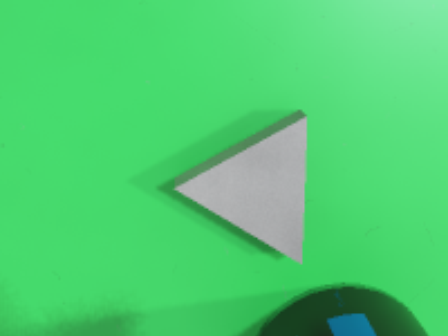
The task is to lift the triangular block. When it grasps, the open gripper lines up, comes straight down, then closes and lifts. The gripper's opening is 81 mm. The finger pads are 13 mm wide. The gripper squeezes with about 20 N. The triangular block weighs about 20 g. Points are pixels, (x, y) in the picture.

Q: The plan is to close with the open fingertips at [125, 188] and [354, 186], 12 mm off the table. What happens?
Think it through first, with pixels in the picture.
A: Way in: clear.
The fingers overlap it by 6 mm from their tips.
Width at the pads: 44 mm
Once gripped, the pads press on it head-on.
Weight: about 20 g
Center of mass: [259, 185], 6 mm horizontally from the middle of where it's gripped
The pads can hold that.
Answer: It's held firmly, and lifts cleanly.
